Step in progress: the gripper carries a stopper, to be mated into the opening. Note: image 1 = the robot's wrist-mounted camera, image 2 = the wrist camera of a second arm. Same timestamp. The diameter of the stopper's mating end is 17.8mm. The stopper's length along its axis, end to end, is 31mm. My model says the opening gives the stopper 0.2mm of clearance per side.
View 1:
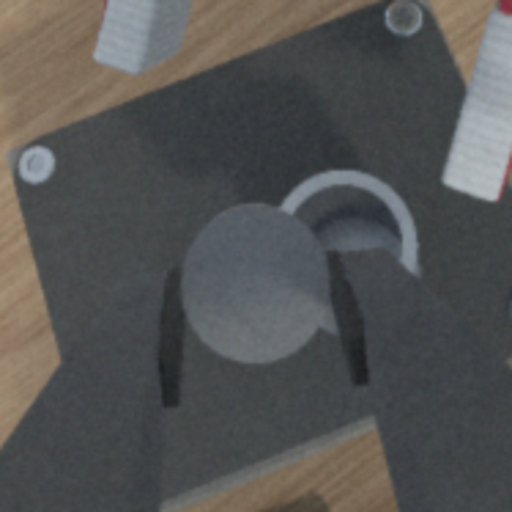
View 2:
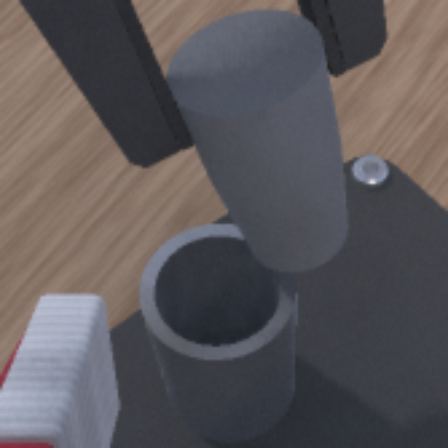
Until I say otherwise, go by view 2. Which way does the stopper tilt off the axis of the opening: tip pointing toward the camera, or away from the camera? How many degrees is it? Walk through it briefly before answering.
If it were straight, the stopper would be seen about 32° from end-on
It's seen about 43° from end-on
Its rear end leans 43 - 32 = 11° away from the camera, so its tip points toward the camera
So: toward, 11°

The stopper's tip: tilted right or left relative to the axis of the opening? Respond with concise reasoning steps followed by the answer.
Tip at (298, 233)
30 mm back along its center line: (246, 66)
If it were straight, that would be at (300, 91)
The difference has a component of 52.2 px left
At about 8.67 px/mm, that's 52.2 / 8.67 = 6.0 mm
Its rear end leans asin(6.0 / 30) = 12° that way, so its tip points right
So: right

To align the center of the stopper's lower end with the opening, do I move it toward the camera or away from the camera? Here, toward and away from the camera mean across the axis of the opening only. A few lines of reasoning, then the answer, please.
Tip at (298, 233), opening at (217, 289)
Gap along the axis ≈ 4.0 mm
Pushed straight in, it lands at (298, 248)
Its miss has a component of 36.2 px away from the camera
Scale that way ≈ 5.93 px/mm
Offset = 36.2 / 5.93 = 6.1 mm
So: toward
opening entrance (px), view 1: (343, 244)
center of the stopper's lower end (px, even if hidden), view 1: (253, 259)
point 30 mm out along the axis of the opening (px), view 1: (327, 211)
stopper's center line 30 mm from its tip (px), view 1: (255, 282)
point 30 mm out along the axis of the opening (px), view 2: (199, 162)
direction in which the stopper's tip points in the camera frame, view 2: [0.21, 0.56, 0.80]
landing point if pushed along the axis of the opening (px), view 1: (256, 262)

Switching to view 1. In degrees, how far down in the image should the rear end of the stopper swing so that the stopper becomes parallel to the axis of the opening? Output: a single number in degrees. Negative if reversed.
-13

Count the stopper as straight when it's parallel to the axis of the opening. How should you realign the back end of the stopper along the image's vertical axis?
Tilt it up

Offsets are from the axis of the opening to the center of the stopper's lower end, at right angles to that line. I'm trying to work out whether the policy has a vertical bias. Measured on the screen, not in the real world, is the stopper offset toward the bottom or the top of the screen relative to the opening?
Bottom

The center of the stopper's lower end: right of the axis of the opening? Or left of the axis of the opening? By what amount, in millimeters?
left, 13.3 mm

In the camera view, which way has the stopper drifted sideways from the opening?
To the left
